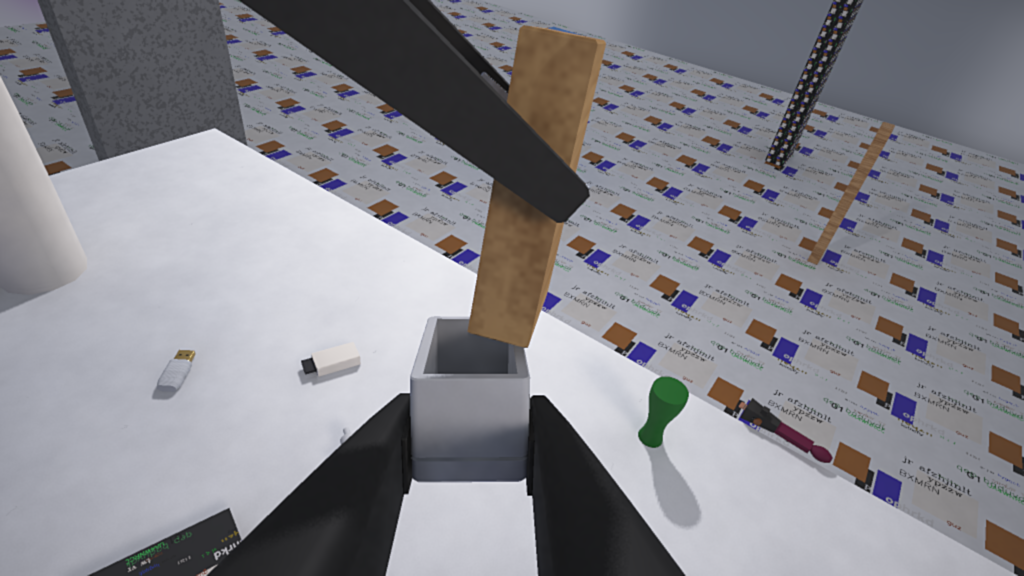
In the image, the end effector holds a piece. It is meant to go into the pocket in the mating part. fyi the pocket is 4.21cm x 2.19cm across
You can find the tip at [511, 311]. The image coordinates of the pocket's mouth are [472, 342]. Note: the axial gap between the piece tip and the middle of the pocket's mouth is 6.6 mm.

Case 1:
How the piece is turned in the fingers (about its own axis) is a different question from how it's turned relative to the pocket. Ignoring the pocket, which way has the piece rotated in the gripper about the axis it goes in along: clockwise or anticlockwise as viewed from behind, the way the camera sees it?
clockwise
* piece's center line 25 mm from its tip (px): [528, 227]
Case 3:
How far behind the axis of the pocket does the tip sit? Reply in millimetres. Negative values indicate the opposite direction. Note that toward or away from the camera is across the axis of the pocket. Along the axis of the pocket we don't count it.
7.8
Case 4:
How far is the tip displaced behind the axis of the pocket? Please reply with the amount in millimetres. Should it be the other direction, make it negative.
7.8
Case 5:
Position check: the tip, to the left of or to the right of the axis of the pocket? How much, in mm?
10.6 mm right
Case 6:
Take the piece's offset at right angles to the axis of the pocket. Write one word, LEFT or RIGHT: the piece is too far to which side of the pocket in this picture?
RIGHT
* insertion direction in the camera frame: [-0.02, 0.97, 0.25]
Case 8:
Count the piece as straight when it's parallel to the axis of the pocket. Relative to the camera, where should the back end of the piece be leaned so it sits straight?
Away from the camera
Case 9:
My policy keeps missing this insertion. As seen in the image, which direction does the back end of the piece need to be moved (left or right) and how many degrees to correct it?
Left, 9 degrees
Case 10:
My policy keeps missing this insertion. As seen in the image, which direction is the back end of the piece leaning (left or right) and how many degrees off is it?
Right, 9 degrees
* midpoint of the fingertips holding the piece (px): [564, 179]
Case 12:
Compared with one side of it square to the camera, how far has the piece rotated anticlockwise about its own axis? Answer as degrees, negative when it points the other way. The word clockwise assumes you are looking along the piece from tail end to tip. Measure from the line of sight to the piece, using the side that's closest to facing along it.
-6
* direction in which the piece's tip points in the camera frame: [-0.18, 0.89, 0.43]
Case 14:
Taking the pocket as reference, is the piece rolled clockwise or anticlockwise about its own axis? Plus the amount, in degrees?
13° clockwise
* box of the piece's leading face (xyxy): [470, 281, 545, 348]
